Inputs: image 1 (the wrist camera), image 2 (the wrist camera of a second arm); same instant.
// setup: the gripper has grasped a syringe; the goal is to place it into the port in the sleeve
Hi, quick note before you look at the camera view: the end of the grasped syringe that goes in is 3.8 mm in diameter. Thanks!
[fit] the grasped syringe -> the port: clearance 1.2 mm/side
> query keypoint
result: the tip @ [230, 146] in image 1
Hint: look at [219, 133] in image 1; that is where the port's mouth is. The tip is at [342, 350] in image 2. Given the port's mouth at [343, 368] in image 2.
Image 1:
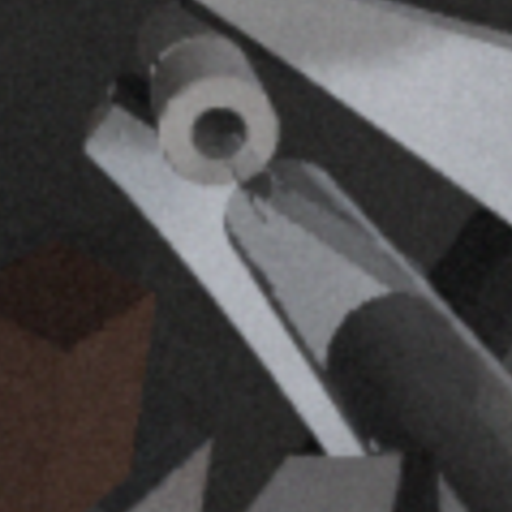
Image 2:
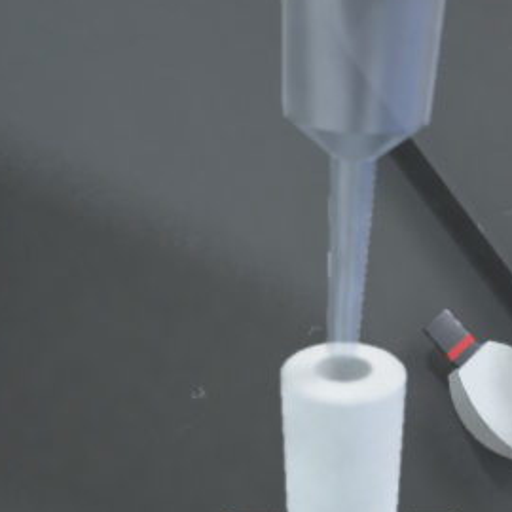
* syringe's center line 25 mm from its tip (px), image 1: [291, 226]
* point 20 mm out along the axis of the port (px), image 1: [238, 187]
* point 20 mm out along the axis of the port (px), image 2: [345, 164]
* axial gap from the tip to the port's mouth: 2.6 mm
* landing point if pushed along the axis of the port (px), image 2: [341, 373]
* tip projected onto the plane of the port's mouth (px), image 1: [227, 140]
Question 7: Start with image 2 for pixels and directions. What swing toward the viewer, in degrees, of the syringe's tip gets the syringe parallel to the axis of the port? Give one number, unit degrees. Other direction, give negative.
+7
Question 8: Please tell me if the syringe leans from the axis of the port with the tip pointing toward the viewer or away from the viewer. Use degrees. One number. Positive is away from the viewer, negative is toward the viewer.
+7
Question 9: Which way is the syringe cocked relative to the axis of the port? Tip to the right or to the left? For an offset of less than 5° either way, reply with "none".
none
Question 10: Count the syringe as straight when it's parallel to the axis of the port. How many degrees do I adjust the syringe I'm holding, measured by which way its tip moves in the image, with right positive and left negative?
2°
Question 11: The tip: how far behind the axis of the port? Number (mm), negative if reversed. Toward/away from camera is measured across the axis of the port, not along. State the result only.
-1.2
